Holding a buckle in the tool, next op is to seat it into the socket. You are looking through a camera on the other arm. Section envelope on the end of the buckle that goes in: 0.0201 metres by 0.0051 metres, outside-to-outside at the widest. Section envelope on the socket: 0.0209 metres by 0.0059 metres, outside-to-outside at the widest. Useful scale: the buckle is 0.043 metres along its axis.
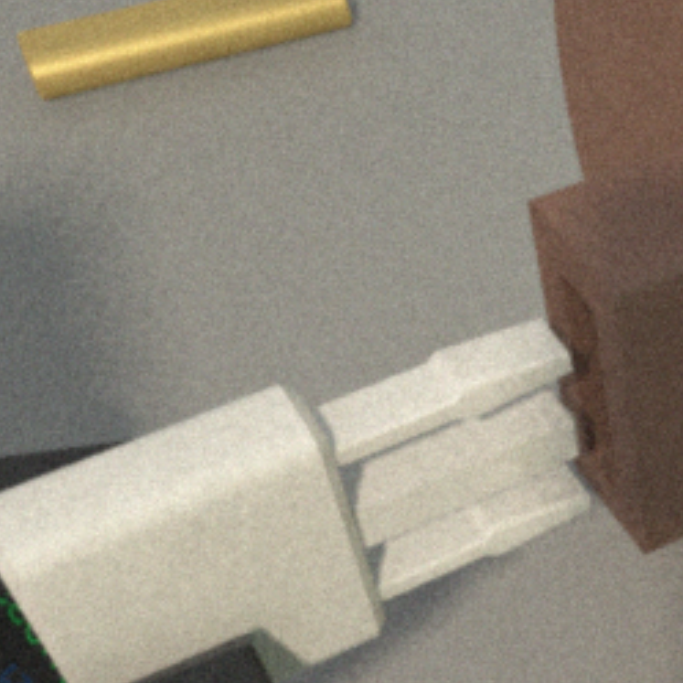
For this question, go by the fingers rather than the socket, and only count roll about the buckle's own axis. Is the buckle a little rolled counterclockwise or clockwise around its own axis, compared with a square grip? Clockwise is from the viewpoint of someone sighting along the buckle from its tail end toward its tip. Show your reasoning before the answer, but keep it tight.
Across its tip, its midline runs from (551, 398) to (580, 436)
Square in the fingers, that would run from (551, 391) to (580, 444)
So it's rolled about 27° counterclockwise
Final answer: Counterclockwise
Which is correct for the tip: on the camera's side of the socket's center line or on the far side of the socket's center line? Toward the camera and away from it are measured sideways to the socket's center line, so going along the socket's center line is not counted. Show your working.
Tip at (566, 417), socket at (590, 388)
Gap along the axis ≈ 3.4 mm
Pushed straight in, it lands at (602, 402)
Its miss has a component of 5.4 px towards the camera
Scale that way ≈ 3.43 px/mm
Offset = 5.4 / 3.43 = 1.6 mm
Final answer: Camera's side
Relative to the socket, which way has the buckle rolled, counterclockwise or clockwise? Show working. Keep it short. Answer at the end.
Across its tip, its midline runs from (551, 398) to (580, 436)
Matched to the socket, that would run from (552, 400) to (580, 435)
So it's rolled about 3° clockwise
Final answer: Clockwise
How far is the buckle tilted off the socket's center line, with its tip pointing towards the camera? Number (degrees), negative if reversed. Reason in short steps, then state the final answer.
If it were straight, the buckle would be seen about 75° from end-on
It's seen about 75° from end-on
Its tail end leans 75 - 75 = 0°
Final answer: 0
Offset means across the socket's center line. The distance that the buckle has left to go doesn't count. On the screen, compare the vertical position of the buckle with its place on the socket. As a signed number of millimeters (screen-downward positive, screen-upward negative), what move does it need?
-1.4 mm
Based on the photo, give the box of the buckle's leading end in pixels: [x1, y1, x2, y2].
[539, 315, 590, 510]
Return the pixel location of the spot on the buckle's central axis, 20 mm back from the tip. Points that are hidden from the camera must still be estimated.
(339, 514)
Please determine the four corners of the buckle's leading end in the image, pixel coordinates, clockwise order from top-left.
(539, 315), (569, 354), (590, 510), (563, 473)
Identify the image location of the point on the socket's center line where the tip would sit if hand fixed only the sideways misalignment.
(554, 403)
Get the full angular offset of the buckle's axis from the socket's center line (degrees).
0
